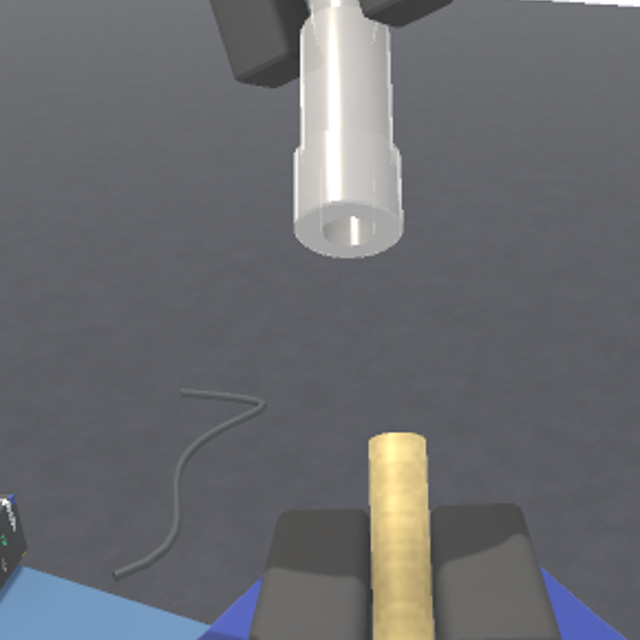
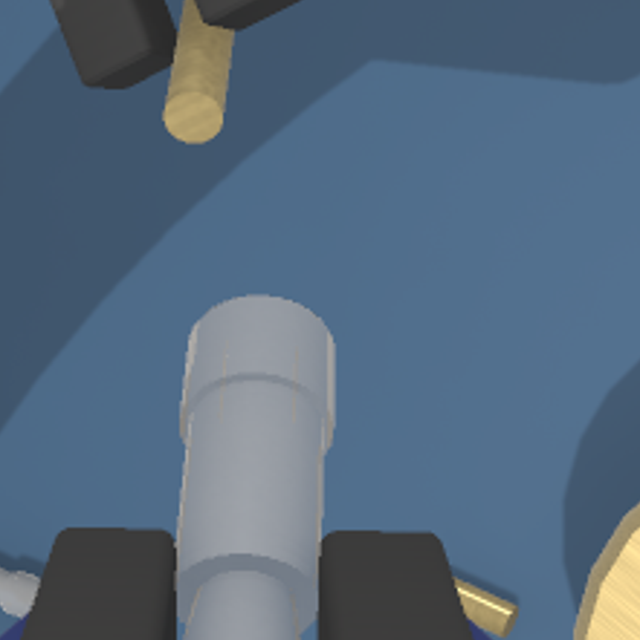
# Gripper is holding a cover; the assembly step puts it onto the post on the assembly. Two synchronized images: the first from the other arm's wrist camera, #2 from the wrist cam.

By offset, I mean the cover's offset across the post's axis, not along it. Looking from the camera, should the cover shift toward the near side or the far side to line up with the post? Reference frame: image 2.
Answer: Near side
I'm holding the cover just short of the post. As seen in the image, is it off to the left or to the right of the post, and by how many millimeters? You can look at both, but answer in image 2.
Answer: To the right, 9 mm
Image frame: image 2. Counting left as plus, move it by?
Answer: 9 mm
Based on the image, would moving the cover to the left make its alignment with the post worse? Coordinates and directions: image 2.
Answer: No
